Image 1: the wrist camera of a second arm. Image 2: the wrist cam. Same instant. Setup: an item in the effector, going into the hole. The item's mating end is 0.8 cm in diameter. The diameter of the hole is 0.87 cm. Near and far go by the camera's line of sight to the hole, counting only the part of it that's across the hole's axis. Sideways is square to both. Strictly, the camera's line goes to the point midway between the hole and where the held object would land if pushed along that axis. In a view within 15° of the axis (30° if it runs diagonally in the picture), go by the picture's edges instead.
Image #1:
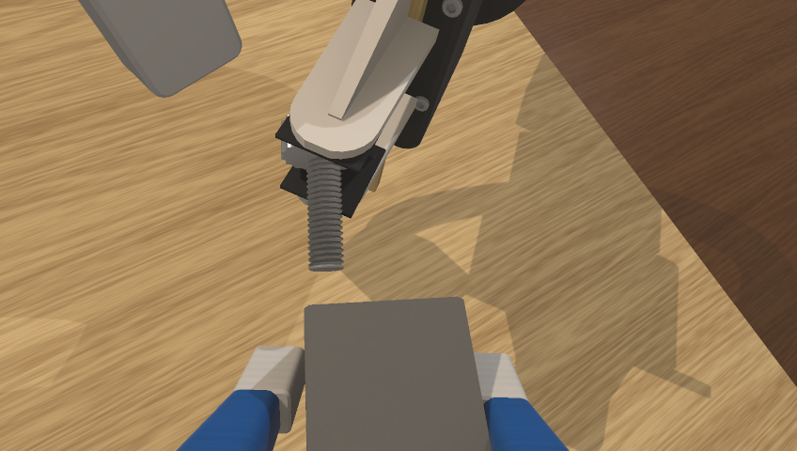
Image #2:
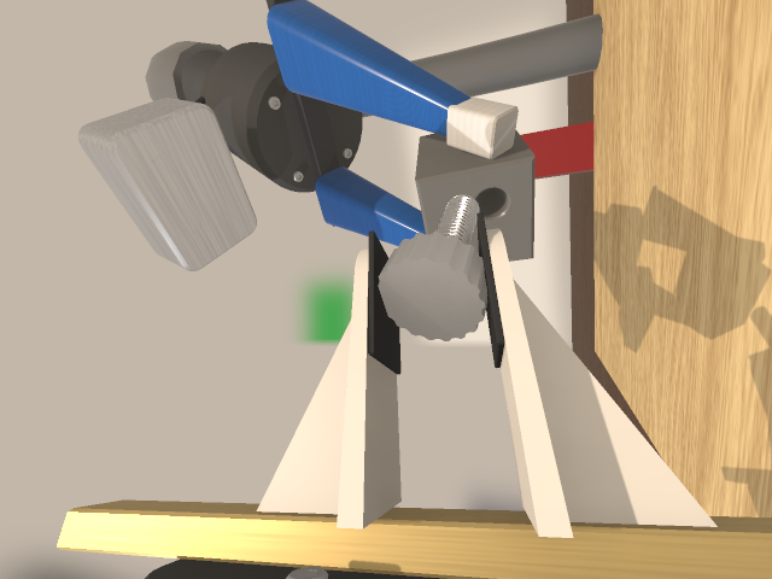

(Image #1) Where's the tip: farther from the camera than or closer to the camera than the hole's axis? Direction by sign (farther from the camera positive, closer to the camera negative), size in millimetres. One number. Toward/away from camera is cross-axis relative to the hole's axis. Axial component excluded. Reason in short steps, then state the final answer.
Image #1: tip at (326, 269), hole at (351, 327)
Image #2: tip at (463, 209), hole at (491, 204)
Let g be the gap along the axis, d the offset away from image #1's camera, and s the offset to the right in image #1
s ≈ -4.8 mm
In image #1 it looks 12.7 mm out along the axis: 0.97 g - 0.25 d - 0.01 s = 12.7
In image #2 it looks -6.5 mm across the axis (right is positive): 0.96 d - 0.28 s = -6.5
Solving: g = 10.9 mm, d = -8.2 mm
Final answer: -8.2
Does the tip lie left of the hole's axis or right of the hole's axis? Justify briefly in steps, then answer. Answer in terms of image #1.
Tip at (326, 269), hole at (351, 327)
Gap along the axis ≈ 11.0 mm
Pushed straight in, it lands at (328, 319)
Its miss has a component of 22.3 px left
Scale that way ≈ 4.67 px/mm
Offset = 22.3 / 4.67 = 4.8 mm
Final answer: Left
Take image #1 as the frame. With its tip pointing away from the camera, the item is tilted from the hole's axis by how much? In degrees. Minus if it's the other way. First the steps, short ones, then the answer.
Tip at (326, 269)
20 mm back along its center line: (324, 182)
If it were straight, that would be at (322, 191)
The difference has a component of 11.2 px closer to the camera
At about 2.29 px/mm, that's 11.2 / 2.29 = 4.9 mm
Its back end leans asin(4.9 / 20) = 14° that way, so its tip points farther from the camera
Final answer: +14
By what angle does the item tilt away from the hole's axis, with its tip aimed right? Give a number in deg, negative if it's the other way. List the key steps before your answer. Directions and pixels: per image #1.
Tip at (326, 269)
20 mm back along its center line: (324, 182)
If it were straight, that would be at (322, 191)
The difference has a component of 2.4 px right
At about 4.34 px/mm, that's 2.4 / 4.34 = 0.6 mm
Its back end leans asin(0.6 / 20) = 2° that way, so its tip points left
Final answer: -2
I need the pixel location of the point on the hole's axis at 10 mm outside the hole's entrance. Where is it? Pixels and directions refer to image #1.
(348, 285)
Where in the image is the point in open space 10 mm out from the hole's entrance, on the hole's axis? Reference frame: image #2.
(497, 221)
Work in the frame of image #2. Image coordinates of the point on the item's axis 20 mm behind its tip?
(445, 257)
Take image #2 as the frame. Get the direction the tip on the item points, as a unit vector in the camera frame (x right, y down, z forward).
[0.34, -0.63, 0.70]
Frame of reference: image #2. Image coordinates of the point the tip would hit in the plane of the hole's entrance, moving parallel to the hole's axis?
(460, 190)
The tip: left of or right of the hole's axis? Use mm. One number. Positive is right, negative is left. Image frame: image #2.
-7.0
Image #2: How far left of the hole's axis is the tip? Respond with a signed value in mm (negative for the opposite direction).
+7.0
